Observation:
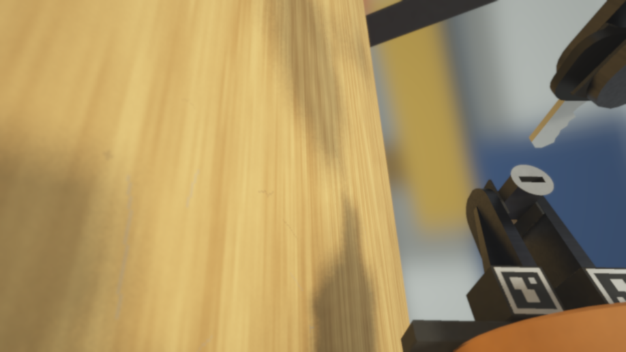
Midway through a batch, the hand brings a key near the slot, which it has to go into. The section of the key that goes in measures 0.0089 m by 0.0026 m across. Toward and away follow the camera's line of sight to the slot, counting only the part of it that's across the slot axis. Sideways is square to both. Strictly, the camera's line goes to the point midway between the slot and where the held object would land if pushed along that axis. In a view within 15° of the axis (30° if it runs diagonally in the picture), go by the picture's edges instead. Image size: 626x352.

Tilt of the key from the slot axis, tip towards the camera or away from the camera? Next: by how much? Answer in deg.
1.0° away

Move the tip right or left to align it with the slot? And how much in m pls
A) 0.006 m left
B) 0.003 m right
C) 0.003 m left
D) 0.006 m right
D

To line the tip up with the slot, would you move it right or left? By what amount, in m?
0.006 m right

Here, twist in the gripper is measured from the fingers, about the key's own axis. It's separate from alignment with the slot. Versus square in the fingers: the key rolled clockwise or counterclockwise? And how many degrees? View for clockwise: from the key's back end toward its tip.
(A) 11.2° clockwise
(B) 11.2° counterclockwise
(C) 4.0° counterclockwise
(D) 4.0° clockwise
A

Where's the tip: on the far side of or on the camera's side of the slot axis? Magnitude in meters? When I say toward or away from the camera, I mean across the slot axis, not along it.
0.014 m to the far side
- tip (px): (536, 145)
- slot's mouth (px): (531, 179)
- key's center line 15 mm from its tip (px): (561, 116)
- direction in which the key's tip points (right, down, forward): [0.00, 0.62, 0.79]
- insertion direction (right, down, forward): [0.00, 0.64, 0.77]
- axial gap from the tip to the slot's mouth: 0.005 m
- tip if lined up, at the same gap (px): (539, 171)
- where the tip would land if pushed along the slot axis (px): (530, 153)
